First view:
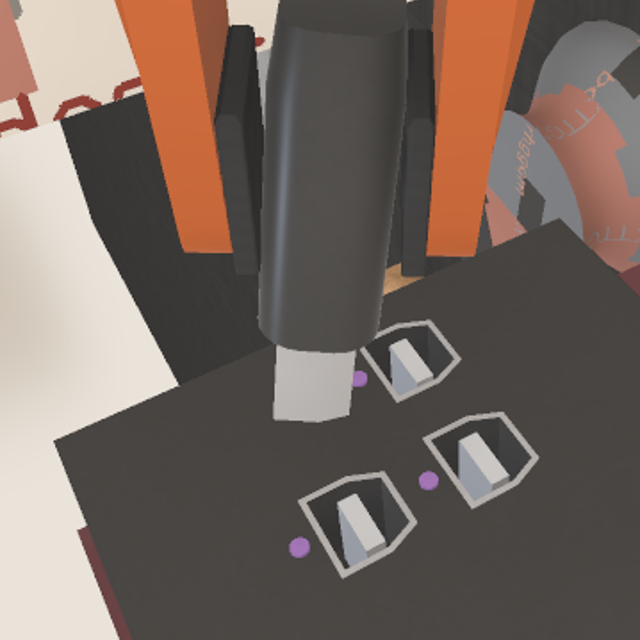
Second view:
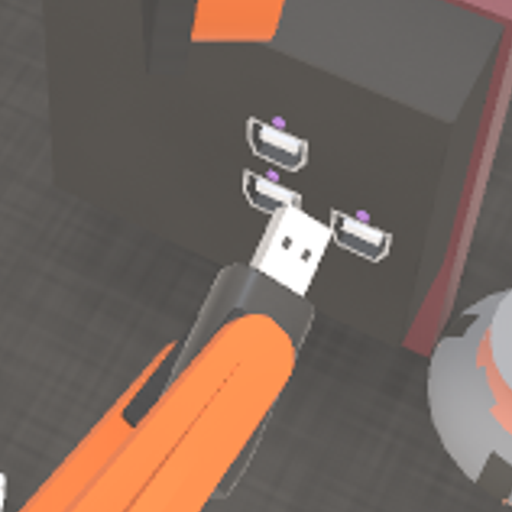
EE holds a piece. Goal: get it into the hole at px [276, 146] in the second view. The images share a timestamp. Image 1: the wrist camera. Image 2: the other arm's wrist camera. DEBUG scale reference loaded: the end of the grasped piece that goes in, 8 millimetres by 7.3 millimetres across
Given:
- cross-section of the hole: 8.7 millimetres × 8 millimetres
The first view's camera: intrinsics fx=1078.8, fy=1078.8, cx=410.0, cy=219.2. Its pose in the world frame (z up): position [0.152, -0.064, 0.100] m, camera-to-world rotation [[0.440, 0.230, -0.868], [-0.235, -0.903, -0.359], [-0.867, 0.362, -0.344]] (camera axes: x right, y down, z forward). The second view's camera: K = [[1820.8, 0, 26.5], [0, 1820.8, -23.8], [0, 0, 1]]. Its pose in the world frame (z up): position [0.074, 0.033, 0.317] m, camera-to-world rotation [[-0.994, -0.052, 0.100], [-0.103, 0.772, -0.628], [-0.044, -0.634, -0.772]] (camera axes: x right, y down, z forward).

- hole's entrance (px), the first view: (360, 517)
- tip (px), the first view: (313, 393)
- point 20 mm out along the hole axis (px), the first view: (346, 396)
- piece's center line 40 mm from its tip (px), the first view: (341, 30)
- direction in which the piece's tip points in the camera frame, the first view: [-0.11, 0.81, 0.58]
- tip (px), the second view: (300, 220)
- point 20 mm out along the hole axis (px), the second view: (218, 243)
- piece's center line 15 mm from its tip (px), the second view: (260, 306)
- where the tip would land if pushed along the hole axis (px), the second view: (328, 170)
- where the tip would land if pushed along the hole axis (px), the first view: (322, 453)
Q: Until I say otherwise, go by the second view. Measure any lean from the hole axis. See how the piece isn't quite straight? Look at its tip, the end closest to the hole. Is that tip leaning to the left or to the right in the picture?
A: Left
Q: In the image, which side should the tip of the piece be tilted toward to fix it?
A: Right
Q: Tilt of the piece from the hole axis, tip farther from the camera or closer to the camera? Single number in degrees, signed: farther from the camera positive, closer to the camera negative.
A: -9.8
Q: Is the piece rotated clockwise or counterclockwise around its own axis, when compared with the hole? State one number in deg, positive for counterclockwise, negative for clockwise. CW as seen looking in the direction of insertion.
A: -29.3
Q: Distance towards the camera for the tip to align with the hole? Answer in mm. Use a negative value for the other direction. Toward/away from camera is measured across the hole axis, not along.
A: -2
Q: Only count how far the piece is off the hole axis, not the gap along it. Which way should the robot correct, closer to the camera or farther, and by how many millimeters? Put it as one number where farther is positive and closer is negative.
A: +2 mm
